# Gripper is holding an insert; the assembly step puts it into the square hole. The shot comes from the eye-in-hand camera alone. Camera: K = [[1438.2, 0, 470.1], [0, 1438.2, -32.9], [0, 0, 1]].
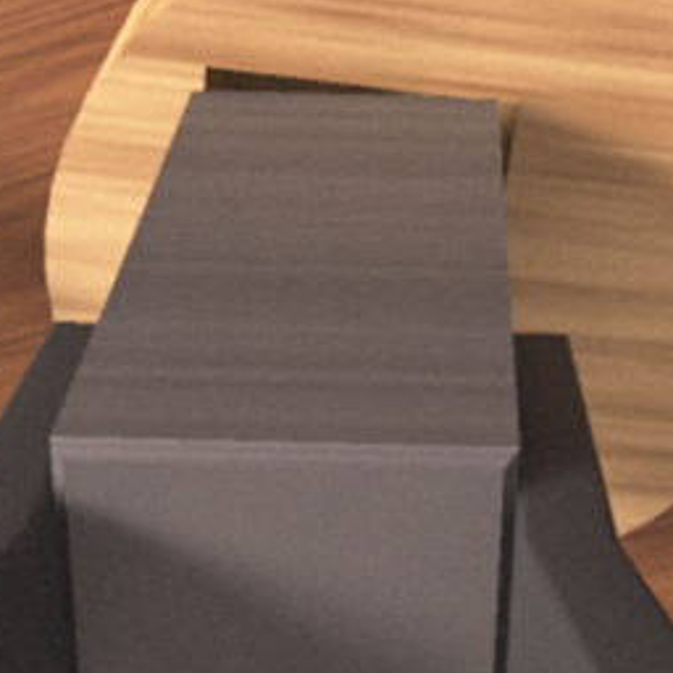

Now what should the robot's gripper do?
Turn the insert 6° clockwise, as seen from its tail end. Then slide it straight in.
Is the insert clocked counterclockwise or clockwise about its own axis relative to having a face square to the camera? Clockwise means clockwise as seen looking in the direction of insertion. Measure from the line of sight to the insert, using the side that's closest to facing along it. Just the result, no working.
Counterclockwise
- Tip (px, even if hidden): (345, 223)
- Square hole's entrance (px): (345, 222)
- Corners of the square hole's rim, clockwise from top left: (205, 65), (519, 104), (473, 366), (180, 334)
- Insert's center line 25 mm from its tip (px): (327, 344)
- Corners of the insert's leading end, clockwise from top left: (204, 95), (487, 103), (477, 342), (211, 336)
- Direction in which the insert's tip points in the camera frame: [-0.01, -0.35, 0.94]
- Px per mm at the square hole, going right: 8.2
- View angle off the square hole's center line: 31°
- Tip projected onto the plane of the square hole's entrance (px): (345, 221)
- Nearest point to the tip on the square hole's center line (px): (345, 224)
